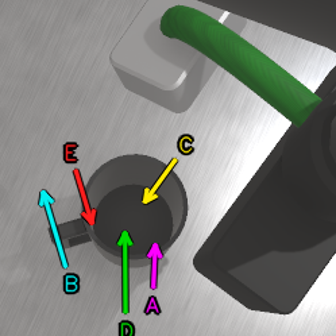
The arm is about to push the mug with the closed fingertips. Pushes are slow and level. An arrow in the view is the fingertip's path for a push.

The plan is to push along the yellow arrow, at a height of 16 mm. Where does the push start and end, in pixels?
From (175, 160) to (145, 201)

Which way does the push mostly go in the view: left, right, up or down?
down

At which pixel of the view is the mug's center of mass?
(126, 219)

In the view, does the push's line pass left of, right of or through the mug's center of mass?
Through it

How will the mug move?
It slides along with almost no turn.
